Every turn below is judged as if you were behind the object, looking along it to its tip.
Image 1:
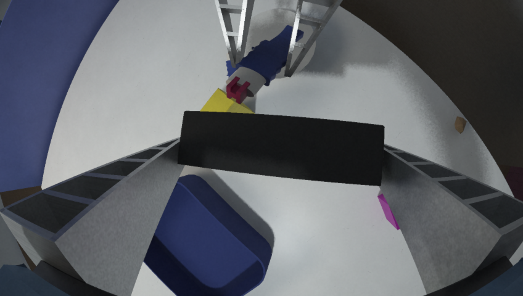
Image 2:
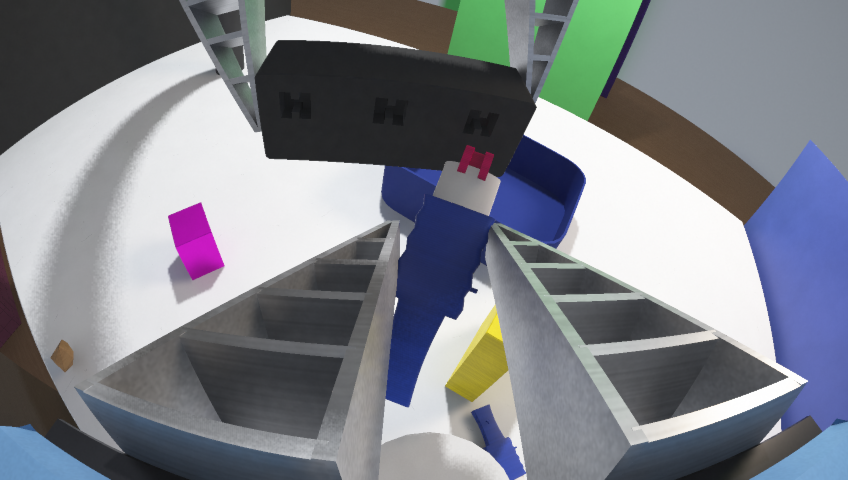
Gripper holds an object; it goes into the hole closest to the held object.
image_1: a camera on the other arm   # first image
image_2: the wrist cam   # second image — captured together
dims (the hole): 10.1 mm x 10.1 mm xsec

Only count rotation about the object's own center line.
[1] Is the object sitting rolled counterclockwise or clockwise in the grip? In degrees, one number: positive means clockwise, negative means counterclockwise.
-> -3
